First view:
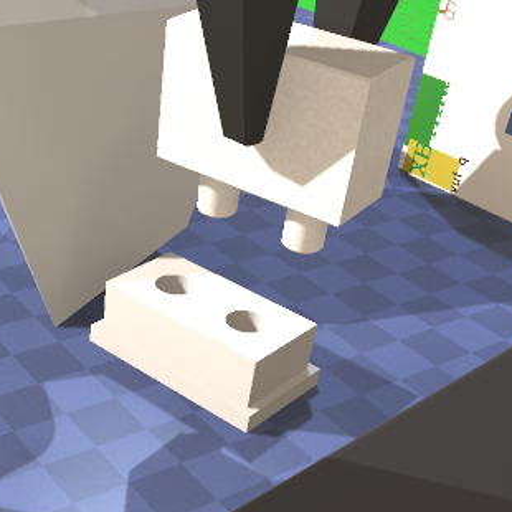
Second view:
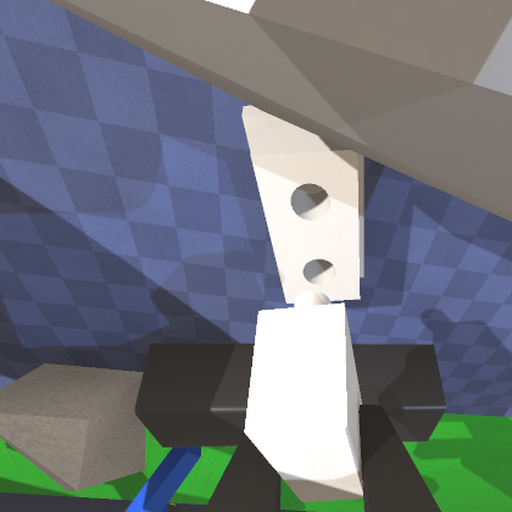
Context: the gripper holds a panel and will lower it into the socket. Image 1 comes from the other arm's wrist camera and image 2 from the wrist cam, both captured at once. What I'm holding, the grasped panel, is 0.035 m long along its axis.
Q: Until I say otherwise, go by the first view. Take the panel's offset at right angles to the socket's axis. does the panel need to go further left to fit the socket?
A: yes
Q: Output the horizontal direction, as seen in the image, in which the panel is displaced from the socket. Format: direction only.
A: right
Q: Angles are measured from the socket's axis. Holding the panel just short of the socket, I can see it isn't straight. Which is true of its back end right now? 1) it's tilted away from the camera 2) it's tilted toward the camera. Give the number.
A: 2
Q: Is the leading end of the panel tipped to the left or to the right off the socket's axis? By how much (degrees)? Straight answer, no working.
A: 0.5° right
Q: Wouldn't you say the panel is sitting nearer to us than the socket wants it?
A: Yes
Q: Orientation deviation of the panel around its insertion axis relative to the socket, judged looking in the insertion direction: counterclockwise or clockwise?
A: counterclockwise
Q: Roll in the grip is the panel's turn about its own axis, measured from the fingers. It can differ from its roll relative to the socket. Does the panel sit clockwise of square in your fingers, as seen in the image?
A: No
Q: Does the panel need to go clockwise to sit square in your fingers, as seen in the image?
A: Yes
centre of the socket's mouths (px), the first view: (209, 302)
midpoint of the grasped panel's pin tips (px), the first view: (258, 227)
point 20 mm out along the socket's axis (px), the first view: (221, 213)
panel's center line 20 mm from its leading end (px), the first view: (274, 123)
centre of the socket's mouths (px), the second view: (315, 240)
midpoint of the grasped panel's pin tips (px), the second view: (320, 331)
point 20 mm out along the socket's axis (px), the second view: (316, 302)
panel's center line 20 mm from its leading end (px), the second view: (319, 406)
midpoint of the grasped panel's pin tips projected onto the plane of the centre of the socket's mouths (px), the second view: (319, 269)
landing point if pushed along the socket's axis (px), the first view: (242, 319)
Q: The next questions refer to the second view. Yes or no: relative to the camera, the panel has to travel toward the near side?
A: Yes
